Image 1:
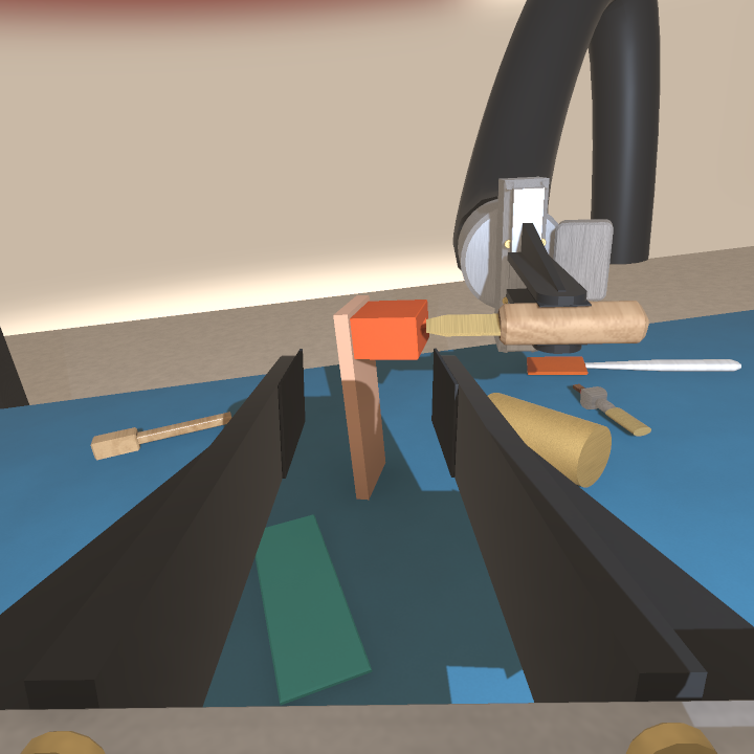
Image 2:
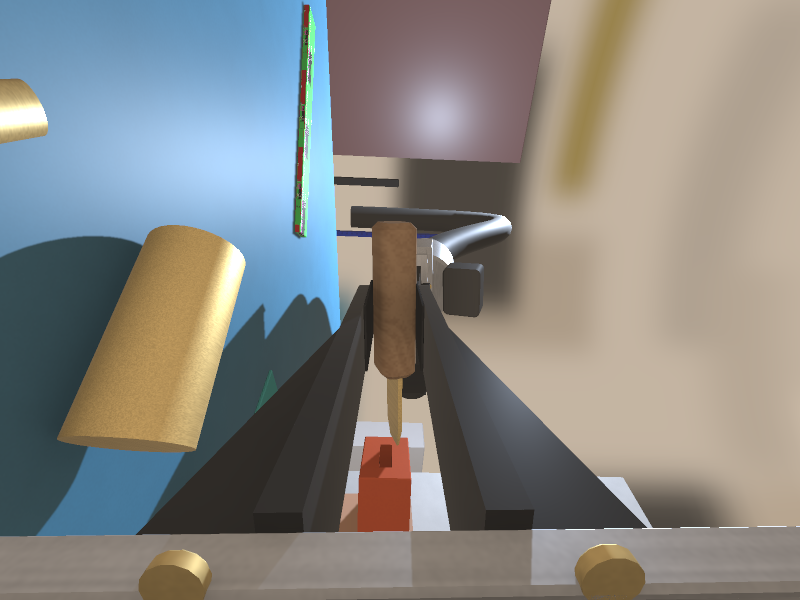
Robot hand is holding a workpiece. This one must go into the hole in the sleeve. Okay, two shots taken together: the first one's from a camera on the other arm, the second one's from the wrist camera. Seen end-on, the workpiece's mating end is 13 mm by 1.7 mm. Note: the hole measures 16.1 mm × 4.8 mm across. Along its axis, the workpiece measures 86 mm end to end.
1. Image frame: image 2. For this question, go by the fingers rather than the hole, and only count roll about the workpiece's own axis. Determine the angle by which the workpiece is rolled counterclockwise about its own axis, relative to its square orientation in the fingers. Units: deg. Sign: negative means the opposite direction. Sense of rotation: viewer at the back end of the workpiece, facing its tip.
19
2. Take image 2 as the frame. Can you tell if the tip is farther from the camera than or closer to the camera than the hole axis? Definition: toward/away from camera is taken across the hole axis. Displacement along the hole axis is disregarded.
farther
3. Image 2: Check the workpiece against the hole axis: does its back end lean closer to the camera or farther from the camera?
closer
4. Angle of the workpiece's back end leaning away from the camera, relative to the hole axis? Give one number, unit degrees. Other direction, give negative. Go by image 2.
-8
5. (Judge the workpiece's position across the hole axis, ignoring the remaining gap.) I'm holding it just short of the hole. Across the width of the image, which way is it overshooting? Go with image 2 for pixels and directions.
To the right.
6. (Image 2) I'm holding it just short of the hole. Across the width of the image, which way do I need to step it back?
To the left.
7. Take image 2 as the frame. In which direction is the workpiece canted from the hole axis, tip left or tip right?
right
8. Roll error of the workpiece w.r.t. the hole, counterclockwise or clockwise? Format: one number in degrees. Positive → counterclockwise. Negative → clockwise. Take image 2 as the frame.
19
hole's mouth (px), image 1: (423,328)
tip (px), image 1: (426,325)
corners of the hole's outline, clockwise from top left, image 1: (425,317), (426,327), (420,339), (419,328)
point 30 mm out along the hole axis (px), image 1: (493,327)
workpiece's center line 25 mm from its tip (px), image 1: (486,324)
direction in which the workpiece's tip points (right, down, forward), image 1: [-0.99, 0.01, 0.12]
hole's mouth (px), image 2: (385,455)
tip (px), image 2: (394,439)
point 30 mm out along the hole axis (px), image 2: (388,380)
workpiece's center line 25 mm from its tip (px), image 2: (394,383)
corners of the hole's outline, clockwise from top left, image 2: (380,444), (392,444), (392,467), (378,467)
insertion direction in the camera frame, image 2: [-0.04, 0.99, 0.12]
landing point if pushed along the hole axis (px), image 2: (394,445)
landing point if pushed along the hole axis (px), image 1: (419,326)
